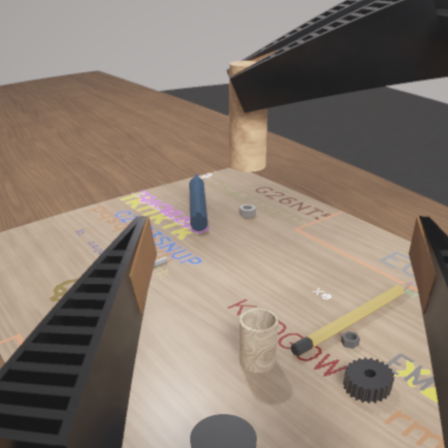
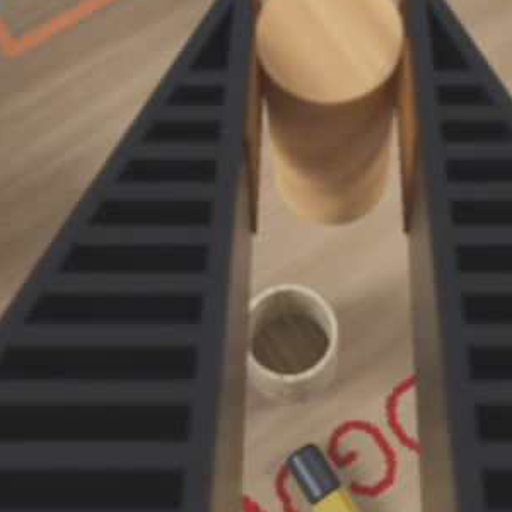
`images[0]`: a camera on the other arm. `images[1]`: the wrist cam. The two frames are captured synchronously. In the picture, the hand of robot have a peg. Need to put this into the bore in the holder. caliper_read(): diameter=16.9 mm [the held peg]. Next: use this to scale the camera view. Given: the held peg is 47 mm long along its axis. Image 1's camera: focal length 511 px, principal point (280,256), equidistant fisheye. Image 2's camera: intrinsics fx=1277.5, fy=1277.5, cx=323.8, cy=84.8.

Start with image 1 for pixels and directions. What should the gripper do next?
Move the peg 7.8 mm right and 7.4 mm to the near side. Then slide it straight in.
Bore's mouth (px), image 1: (258,319)
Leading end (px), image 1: (247,165)
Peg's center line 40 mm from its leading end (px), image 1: (248,78)
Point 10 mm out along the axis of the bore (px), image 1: (259,303)
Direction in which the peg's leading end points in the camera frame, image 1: [-0.04, 0.87, 0.49]
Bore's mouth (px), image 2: (288,331)
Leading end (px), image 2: (331,171)
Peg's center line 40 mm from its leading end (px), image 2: (329,58)
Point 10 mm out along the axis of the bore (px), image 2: (287,321)
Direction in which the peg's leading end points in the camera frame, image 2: [0.01, 0.40, 0.92]
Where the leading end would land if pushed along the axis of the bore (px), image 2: (329,299)
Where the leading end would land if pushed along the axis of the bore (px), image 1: (244,310)

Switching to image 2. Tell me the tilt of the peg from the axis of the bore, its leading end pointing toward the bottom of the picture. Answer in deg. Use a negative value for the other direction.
0.6

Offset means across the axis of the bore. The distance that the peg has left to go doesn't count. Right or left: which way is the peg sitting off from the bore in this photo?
right
